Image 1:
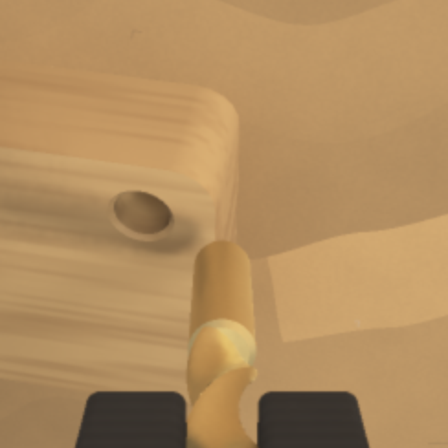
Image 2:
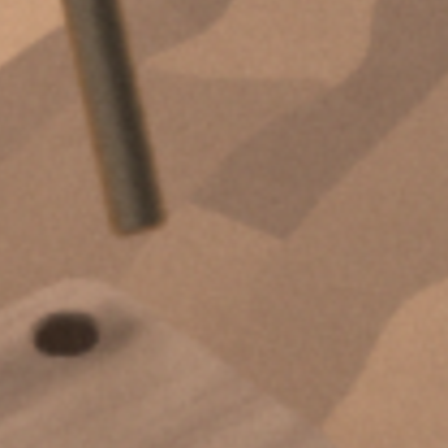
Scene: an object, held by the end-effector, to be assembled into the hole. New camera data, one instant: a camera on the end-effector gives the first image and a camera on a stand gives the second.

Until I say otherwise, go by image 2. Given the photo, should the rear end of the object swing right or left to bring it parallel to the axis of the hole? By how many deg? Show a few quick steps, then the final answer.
Leading end at [140, 231]
30 mm back along its center line: [94, 18]
If it were straight, that would be at [130, 45]
The difference has a component of 32.4 px left
At about 7.34 px/mm, that's 32.4 / 7.34 = 4.4 mm
Its rear end leans asin(4.4 / 30) = 8° that way, so its leading end points right
Final answer: right, 8 degrees
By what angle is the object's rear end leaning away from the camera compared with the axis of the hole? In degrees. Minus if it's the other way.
29
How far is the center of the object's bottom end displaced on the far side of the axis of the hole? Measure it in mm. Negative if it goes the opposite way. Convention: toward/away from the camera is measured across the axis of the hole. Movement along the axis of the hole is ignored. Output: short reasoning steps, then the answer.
Image 2: leading end at [140, 231], hole at [65, 333]
Image 1: leading end at [222, 265], hole at [140, 216]
Let g be the gap along the axis, d the offset away from image 2's camera, and s the offset to the right in image 2
s ≈ 11.3 mm
In image 2 it looks 13.3 mm out along the axis: 0.8 g + 0.59 d - 0.01 s = 13.3
In image 1 it looks 3.0 mm out along the axis: 0.71 g - 0.66 d + 0.24 s = 3.0
Solving: g = 9.5 mm, d = 9.8 mm
Final answer: 9.8
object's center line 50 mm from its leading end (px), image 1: [222, 397]
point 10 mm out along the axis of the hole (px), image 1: [125, 260]
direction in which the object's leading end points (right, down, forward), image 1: [0.00, -0.36, 0.93]
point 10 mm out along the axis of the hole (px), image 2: [61, 274]
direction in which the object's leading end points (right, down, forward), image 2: [0.21, 0.97, 0.07]
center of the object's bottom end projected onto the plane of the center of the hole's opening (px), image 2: [144, 286]
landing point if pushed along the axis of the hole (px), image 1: [233, 223]
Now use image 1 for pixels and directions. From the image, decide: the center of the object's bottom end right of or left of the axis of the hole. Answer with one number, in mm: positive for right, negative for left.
14.2
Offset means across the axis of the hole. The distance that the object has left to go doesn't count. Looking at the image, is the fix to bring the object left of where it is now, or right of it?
The fix is to bring it left.
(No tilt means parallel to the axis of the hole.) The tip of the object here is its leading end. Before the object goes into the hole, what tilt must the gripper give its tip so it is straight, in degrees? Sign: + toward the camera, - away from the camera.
+30°
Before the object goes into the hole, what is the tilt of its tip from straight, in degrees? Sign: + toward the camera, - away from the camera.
-30°
